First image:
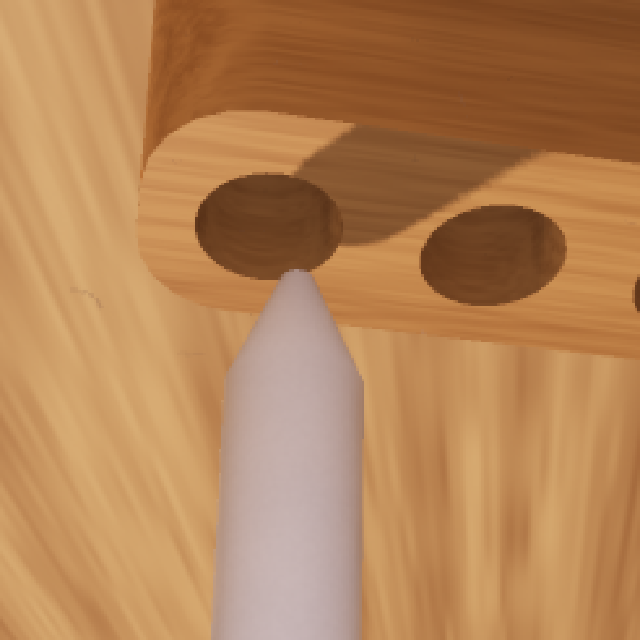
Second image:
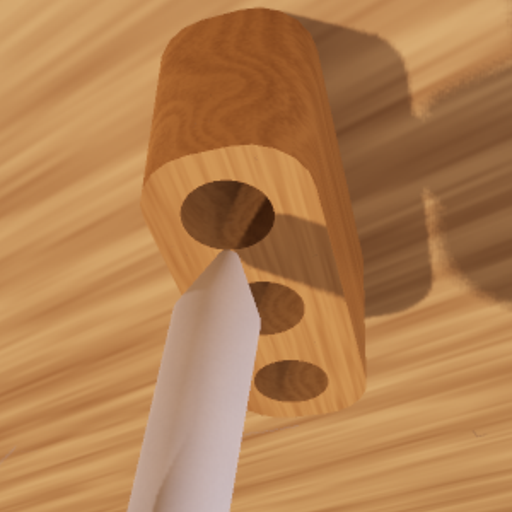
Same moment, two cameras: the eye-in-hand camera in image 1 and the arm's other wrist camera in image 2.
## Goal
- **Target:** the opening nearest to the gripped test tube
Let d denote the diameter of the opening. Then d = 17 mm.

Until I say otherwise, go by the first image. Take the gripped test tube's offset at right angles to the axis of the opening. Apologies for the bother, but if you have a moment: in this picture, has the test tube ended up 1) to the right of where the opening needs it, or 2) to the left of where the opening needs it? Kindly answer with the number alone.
1
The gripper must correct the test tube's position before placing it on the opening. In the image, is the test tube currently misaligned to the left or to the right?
To the right
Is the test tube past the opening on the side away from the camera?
Yes
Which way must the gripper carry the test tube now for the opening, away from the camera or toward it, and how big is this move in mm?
Toward the camera, 1 mm.
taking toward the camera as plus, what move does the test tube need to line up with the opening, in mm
+1 mm
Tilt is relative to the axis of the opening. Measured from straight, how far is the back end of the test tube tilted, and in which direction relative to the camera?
6°, away from the camera
